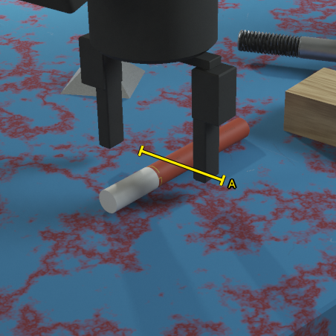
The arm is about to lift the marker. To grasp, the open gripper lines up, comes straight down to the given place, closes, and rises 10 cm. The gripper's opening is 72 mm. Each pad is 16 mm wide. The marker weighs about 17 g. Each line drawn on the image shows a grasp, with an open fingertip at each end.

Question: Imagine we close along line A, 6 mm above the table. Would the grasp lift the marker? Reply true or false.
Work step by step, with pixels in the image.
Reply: Open fingertips: [140, 150] and [222, 180]
Way in: clear.
The fingers overlap it by 10 mm from their tips.
Width at the pads: 16 mm
Once gripped, the pads press on it head-on.
Weight: about 17 g
Center of mass: [179, 162], 1 mm horizontally from the middle of where it's gripped
The pads can hold that.
Answer: true
